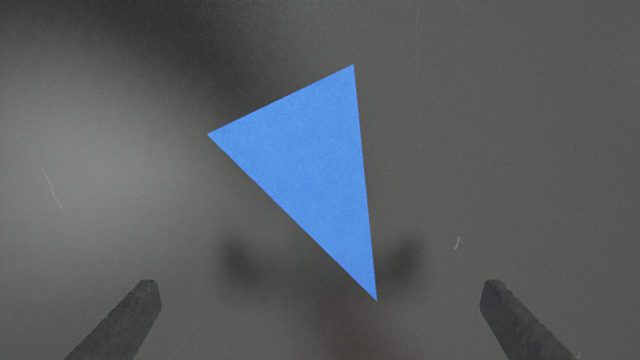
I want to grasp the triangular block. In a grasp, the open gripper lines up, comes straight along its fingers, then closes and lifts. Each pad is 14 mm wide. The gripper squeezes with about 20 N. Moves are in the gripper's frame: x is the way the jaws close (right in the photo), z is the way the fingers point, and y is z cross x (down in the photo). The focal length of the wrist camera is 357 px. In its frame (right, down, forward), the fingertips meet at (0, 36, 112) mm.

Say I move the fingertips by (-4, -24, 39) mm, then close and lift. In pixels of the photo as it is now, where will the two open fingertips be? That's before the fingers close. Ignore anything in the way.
(179, 174) and (442, 174)

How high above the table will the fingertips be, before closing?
19 mm

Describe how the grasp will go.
It slips out of the fingers as they lift.

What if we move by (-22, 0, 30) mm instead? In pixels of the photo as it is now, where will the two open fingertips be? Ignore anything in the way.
(134, 240) and (394, 240)
